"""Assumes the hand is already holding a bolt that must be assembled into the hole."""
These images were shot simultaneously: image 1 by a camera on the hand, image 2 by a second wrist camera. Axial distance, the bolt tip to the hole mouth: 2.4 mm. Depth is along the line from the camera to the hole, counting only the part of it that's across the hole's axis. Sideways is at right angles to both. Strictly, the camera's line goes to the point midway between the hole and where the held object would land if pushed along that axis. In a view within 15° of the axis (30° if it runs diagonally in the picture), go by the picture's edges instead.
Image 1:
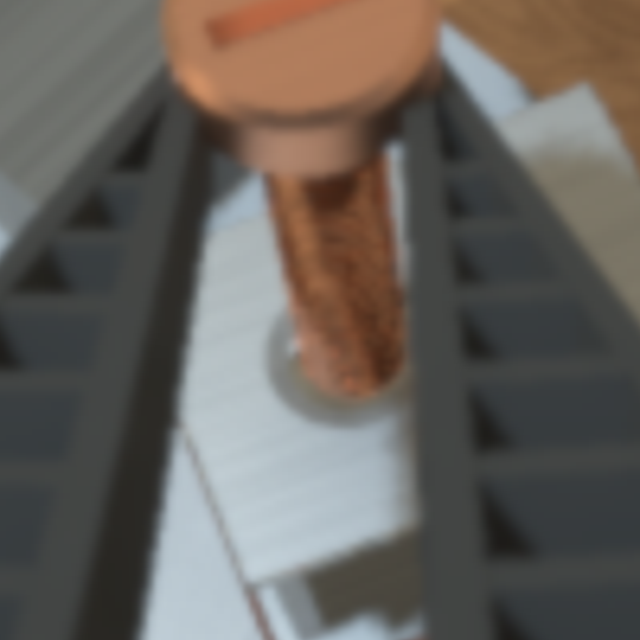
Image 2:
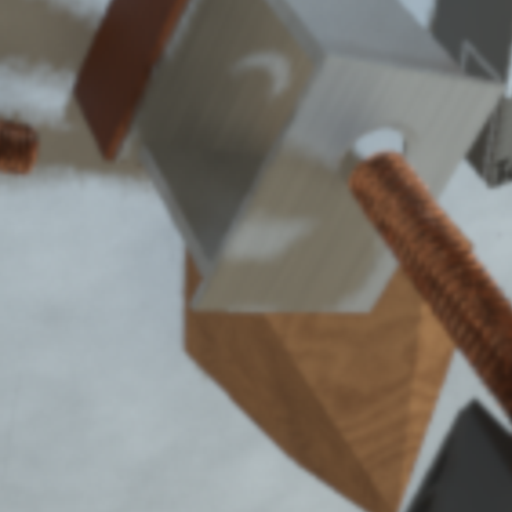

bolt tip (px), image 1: (354, 353)
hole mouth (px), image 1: (348, 352)
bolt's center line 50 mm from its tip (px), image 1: (311, 85)
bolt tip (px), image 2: (375, 173)
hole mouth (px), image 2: (376, 162)
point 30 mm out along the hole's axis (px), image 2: (478, 296)
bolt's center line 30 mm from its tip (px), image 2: (476, 314)
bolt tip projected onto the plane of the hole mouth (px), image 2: (368, 163)
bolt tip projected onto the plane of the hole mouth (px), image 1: (356, 362)
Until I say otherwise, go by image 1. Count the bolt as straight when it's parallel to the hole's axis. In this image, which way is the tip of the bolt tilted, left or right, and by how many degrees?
Left, 2 degrees
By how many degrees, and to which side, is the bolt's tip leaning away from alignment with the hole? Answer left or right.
2 degrees, left
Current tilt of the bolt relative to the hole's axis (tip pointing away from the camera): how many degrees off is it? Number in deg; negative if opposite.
0
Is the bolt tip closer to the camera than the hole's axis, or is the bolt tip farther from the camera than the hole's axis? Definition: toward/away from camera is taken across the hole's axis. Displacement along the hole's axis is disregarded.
closer
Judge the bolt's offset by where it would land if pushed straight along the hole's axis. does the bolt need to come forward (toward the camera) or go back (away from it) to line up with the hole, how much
back, 1.3 mm
